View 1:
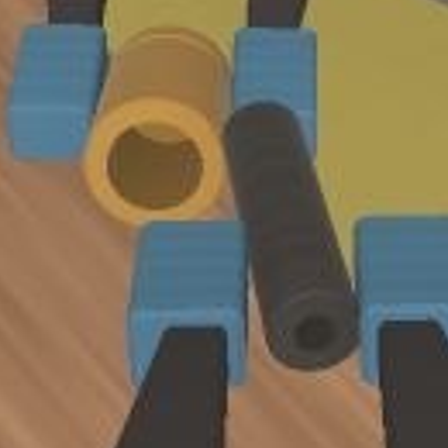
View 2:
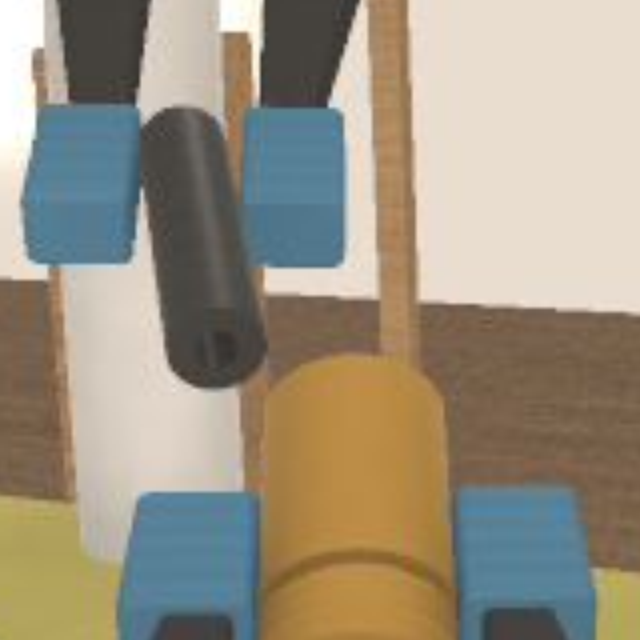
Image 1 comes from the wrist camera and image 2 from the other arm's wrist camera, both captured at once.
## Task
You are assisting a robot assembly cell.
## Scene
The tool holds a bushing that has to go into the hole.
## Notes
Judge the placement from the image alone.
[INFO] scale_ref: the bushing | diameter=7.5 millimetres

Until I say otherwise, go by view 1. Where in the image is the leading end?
[262, 137]

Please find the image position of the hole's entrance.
[154, 166]

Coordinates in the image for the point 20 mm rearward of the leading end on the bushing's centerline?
[295, 258]

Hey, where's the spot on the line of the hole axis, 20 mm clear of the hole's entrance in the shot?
[136, 260]

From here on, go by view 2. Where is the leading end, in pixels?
[216, 349]

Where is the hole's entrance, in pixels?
[354, 414]

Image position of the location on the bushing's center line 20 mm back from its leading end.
[192, 205]

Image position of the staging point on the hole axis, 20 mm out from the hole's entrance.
[350, 236]

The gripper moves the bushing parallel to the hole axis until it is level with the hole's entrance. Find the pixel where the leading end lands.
[215, 376]

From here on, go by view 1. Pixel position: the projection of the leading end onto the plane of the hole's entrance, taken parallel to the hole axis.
[262, 126]

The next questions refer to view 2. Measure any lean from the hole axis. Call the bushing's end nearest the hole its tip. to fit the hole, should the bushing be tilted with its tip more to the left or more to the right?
left

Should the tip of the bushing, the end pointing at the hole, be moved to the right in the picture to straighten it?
No

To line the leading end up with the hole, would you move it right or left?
Right

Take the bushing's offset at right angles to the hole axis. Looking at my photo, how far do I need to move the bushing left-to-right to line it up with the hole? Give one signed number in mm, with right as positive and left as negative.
+10 mm

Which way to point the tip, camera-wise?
Away from the camera.

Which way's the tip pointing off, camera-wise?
Toward the camera.

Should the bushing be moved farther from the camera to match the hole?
Yes
